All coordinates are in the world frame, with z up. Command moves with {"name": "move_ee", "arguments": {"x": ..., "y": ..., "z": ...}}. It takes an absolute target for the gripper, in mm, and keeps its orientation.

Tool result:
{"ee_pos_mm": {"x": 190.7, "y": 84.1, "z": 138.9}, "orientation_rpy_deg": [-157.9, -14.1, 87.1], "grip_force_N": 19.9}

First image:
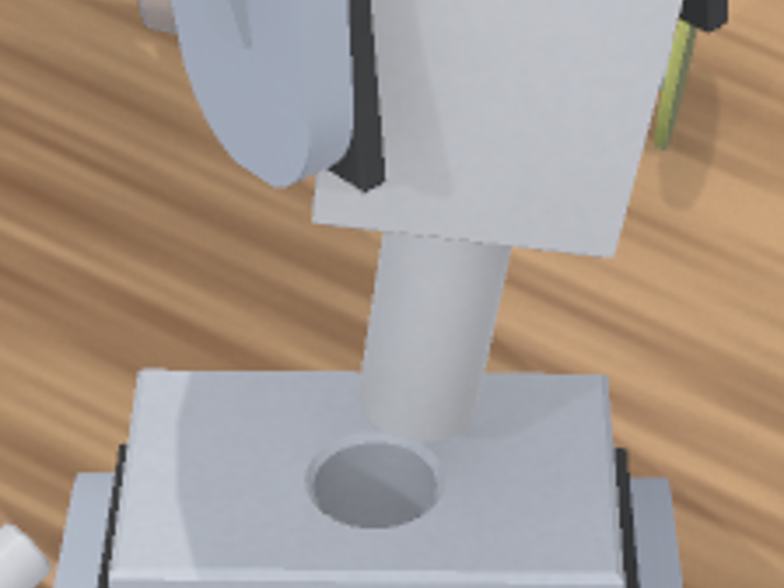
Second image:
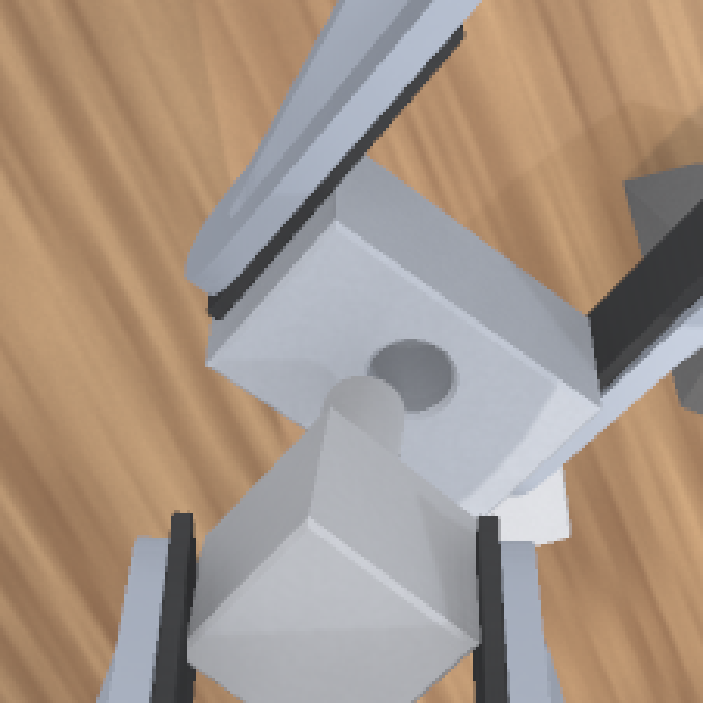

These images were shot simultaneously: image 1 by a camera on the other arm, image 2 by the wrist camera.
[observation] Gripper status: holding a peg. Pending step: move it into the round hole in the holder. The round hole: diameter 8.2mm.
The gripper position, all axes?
{"x": 190.7, "y": 84.1, "z": 138.9}
